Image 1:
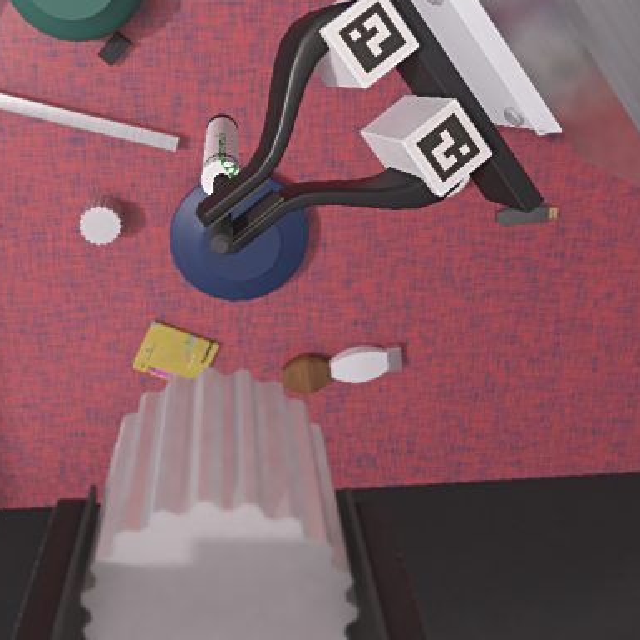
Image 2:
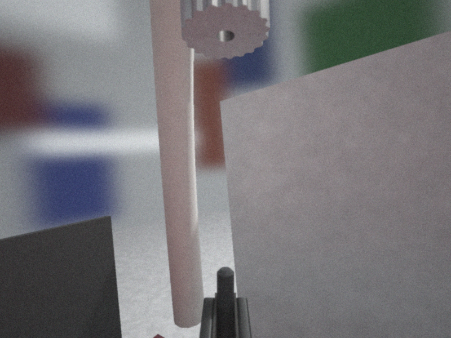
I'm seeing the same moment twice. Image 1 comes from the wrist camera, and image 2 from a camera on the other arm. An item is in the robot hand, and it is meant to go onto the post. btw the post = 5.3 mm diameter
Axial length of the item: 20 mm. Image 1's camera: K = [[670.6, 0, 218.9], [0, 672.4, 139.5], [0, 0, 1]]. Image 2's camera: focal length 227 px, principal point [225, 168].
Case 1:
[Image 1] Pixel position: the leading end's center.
[220, 460]
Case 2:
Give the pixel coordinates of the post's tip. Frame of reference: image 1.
[221, 247]
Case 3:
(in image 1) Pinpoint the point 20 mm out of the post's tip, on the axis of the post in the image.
[221, 285]
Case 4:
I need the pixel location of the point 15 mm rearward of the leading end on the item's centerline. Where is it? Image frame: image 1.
[219, 565]
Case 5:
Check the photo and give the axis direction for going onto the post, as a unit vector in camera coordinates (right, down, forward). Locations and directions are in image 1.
[0.01, -0.22, 0.97]
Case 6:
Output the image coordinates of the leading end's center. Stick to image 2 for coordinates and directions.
[225, 36]
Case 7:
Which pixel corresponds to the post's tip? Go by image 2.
[225, 268]
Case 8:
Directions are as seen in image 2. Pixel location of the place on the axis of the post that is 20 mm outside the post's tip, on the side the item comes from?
[225, 202]
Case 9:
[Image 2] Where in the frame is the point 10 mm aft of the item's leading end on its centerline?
[224, 4]
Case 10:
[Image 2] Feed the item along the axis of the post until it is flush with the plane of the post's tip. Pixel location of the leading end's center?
[225, 268]
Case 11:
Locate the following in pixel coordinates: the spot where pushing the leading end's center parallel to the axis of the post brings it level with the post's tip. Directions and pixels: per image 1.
[221, 247]
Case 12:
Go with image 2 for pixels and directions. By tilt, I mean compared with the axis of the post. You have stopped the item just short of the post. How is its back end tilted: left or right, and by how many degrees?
Left, 2°
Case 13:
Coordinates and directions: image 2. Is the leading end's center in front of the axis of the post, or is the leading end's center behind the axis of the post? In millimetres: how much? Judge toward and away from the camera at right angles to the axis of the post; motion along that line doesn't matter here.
0 mm
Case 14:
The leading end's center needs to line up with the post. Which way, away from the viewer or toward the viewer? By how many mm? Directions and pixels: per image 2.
0 mm
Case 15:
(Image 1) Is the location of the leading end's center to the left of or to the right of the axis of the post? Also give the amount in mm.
0 mm
